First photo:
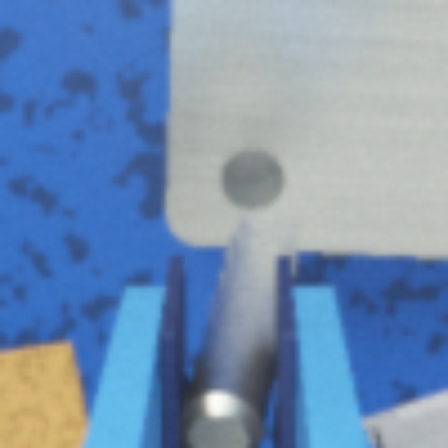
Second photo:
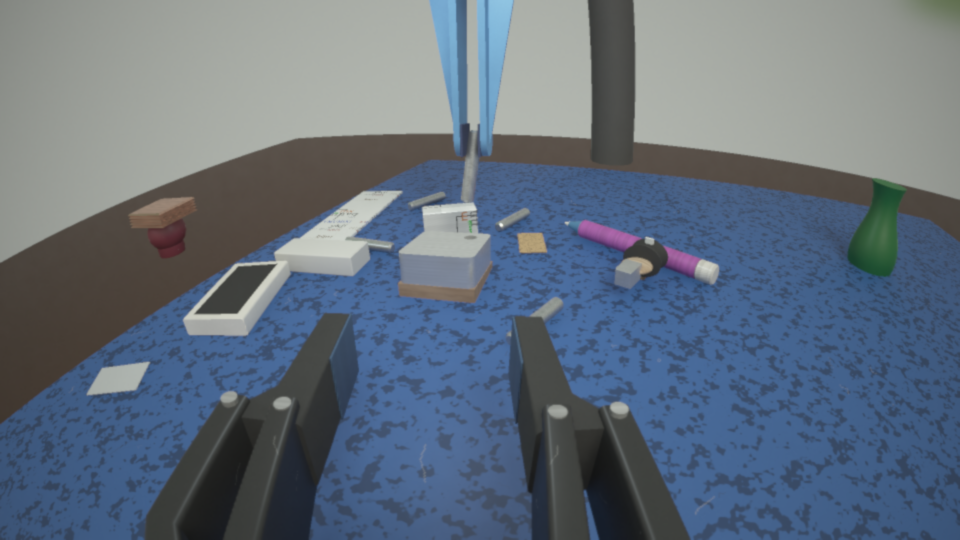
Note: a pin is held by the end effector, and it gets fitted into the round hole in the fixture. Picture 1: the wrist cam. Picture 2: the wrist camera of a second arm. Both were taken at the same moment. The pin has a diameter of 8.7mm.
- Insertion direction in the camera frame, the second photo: [0.01, 0.93, 0.35]
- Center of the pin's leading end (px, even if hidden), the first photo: (267, 235)
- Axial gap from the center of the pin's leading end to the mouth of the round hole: 24.3 mm
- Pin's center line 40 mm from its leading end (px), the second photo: (474, 141)
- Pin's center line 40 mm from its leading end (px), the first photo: (227, 402)
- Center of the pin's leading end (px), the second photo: (467, 201)
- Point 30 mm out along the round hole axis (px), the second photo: (469, 193)
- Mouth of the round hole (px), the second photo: (470, 237)
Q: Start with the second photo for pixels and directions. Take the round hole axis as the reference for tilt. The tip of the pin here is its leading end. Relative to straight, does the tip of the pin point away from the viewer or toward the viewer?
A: toward
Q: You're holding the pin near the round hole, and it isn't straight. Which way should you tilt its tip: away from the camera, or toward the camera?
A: away
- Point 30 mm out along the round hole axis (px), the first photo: (254, 253)
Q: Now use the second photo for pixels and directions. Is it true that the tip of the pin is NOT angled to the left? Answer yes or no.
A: no
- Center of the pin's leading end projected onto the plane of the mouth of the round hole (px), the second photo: (468, 237)
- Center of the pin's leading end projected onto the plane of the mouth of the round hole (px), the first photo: (264, 178)
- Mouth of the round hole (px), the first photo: (252, 180)
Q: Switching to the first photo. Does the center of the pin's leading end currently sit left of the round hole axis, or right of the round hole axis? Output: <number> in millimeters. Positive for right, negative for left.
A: +1.7
